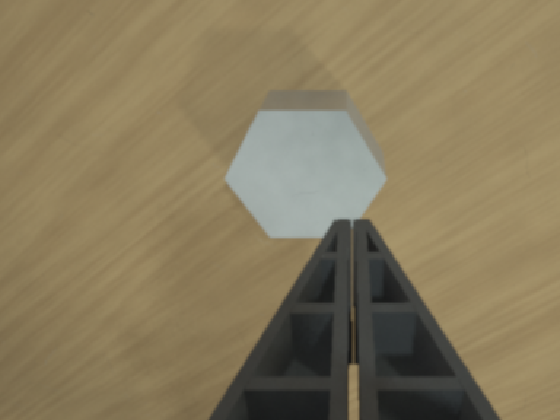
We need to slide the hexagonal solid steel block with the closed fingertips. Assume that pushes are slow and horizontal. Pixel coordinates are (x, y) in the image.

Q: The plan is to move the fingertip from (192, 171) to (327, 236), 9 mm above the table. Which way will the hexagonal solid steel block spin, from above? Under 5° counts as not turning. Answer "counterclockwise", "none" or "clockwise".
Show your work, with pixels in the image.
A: In the image, it goes mostly right.
The center of mass is at (308, 164).
The push's line passes below the center of mass.
Pushing right, below the center of mass, turns it counterclockwise.
Answer: counterclockwise
